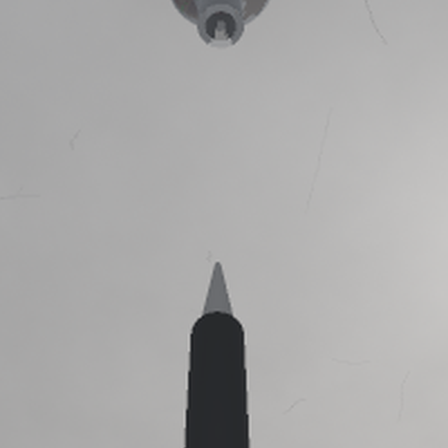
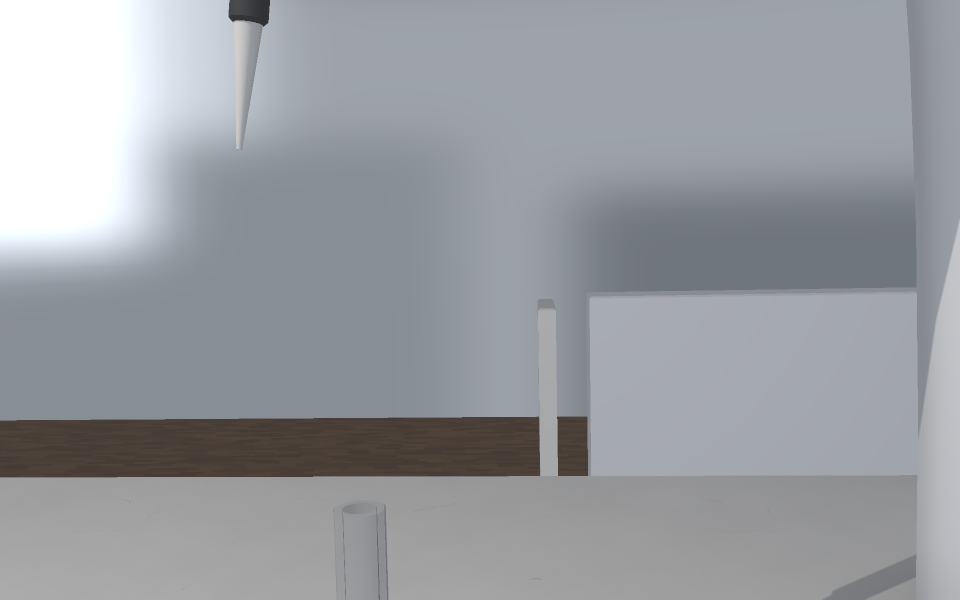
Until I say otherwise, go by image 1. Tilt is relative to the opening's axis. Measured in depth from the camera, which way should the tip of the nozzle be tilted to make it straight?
Toward the camera
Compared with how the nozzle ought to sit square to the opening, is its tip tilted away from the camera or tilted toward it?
Away from the camera
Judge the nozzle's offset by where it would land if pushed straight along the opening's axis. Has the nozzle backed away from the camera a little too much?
Yes
